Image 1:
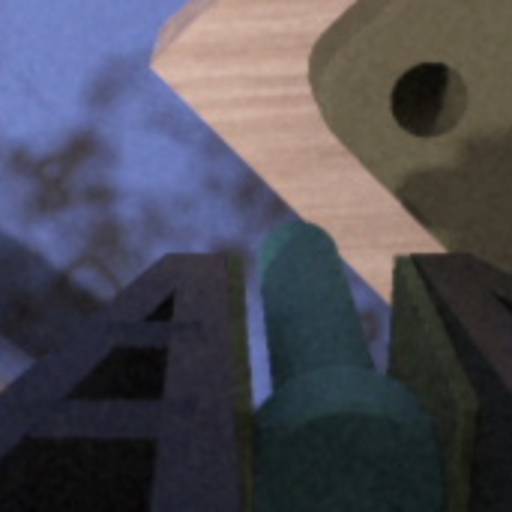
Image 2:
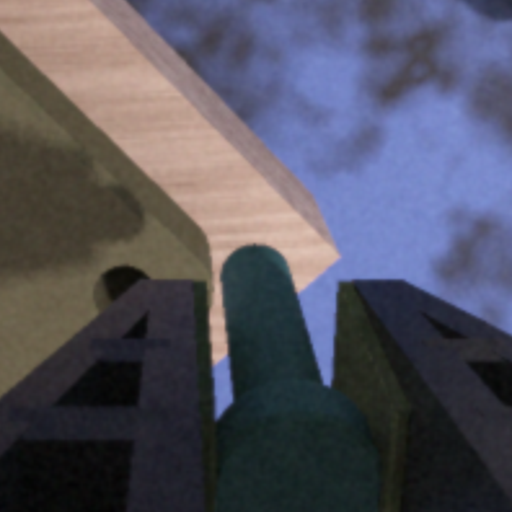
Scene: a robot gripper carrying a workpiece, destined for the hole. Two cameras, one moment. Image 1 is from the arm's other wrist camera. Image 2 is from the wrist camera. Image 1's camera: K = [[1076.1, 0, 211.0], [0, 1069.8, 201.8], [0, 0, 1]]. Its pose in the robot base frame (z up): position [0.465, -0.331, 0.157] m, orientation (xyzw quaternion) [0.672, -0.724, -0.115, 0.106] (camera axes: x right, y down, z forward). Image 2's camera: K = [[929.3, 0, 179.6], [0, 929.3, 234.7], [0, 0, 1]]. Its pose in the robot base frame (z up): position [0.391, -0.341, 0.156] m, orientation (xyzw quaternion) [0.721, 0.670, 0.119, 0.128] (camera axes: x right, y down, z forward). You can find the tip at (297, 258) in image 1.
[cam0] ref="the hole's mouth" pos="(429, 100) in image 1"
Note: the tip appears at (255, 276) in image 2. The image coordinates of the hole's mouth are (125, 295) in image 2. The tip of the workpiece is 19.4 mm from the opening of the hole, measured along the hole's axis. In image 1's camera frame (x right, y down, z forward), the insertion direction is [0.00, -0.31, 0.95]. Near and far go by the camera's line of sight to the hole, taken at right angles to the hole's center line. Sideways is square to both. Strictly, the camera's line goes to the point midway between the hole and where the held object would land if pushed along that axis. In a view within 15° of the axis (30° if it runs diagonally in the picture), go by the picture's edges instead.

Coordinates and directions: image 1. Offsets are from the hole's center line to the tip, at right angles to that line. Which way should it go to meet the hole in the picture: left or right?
Right
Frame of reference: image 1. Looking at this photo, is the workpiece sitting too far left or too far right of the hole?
It's sitting too far left.
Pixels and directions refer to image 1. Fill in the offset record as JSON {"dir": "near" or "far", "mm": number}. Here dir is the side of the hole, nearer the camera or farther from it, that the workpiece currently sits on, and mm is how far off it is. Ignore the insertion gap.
{"dir": "far", "mm": 3}
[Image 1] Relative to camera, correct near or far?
Near
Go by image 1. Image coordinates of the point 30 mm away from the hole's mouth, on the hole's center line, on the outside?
(501, 182)
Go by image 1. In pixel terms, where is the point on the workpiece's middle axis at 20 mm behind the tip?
(318, 356)
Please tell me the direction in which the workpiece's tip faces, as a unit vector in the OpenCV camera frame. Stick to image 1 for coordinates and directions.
[0.00, -0.31, 0.95]
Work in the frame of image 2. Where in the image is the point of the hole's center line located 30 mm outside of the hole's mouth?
(108, 416)
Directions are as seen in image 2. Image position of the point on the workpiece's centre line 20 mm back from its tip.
(272, 365)
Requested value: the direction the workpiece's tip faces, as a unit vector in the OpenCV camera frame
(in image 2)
[0.00, -0.34, 0.94]
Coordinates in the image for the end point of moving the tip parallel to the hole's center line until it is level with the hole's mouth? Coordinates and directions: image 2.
(243, 217)
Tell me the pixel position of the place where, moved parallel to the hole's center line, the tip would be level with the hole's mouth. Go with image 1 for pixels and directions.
(284, 195)
